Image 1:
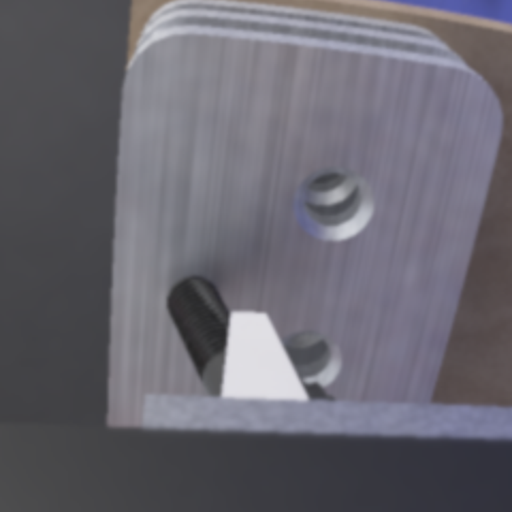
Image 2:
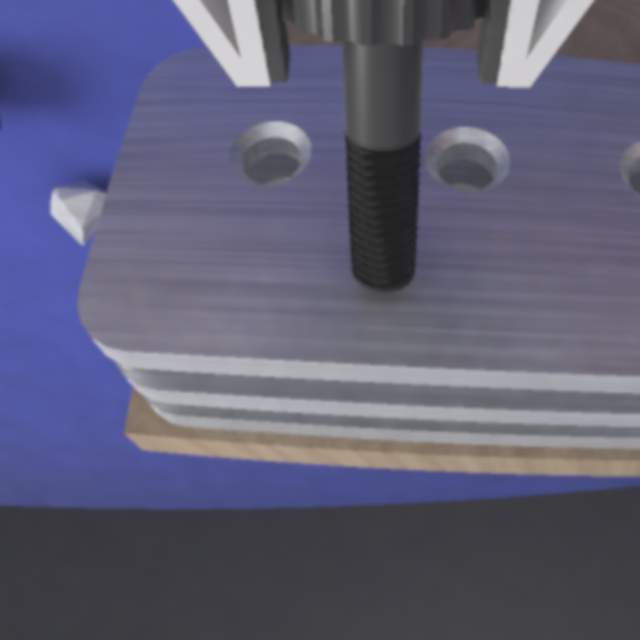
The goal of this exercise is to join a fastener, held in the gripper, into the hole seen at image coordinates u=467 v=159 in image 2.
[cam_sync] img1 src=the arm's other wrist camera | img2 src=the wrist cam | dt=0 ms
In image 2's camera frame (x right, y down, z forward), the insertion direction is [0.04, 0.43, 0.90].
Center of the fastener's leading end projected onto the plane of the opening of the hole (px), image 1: (191, 294)
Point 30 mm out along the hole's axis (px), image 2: (483, 26)
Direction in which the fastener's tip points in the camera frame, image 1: [-0.29, -0.60, 0.74]
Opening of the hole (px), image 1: (305, 362)
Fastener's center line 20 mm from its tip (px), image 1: (221, 355)
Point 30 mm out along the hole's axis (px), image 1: (319, 458)
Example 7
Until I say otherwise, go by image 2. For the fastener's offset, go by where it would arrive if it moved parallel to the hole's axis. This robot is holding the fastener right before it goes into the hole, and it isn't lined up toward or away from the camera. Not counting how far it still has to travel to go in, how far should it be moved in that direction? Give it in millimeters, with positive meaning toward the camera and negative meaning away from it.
-24.0 mm
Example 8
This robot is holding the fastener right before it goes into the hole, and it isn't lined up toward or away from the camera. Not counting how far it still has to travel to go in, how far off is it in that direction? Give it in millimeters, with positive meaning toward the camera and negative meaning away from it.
+24.0 mm
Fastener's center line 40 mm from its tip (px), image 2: (382, 27)
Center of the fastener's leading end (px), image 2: (383, 271)
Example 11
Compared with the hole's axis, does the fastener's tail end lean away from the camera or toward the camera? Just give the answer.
Away
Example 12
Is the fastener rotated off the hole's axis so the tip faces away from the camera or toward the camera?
Toward
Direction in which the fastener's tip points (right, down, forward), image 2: [0.02, 0.67, 0.75]
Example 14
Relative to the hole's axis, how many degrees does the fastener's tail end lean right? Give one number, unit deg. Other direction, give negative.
-1
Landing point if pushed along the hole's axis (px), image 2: (383, 276)
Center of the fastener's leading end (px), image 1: (191, 297)
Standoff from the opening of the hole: 1.4 mm
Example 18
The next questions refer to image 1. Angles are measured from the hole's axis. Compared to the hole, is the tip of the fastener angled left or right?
Left.
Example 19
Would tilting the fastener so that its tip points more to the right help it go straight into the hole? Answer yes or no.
yes
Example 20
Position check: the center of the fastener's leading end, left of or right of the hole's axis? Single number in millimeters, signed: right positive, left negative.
-21.1
